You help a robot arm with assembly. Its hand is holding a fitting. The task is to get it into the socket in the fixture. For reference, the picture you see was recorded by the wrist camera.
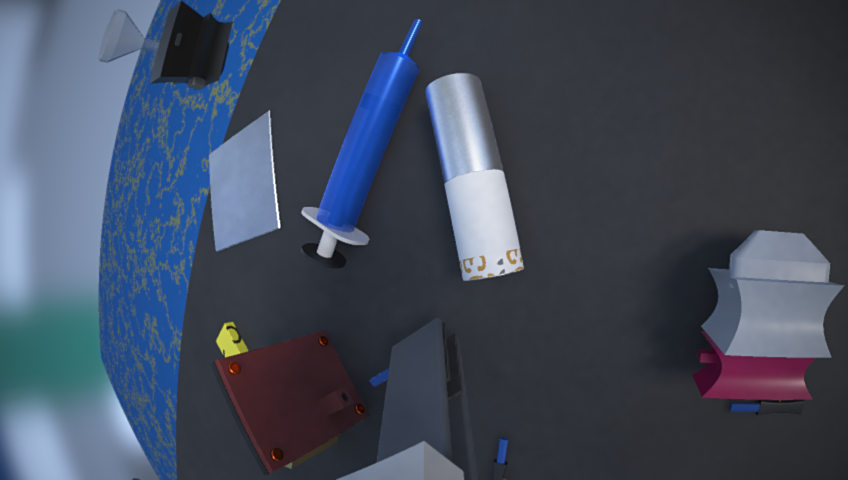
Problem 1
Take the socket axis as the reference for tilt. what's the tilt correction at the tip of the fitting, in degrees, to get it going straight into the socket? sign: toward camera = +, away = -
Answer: -13°
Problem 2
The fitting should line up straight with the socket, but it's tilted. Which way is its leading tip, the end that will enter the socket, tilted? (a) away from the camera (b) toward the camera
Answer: b
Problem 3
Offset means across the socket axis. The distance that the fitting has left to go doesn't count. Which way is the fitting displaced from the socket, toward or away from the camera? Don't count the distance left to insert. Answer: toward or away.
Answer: away
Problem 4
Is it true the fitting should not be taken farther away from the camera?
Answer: Yes
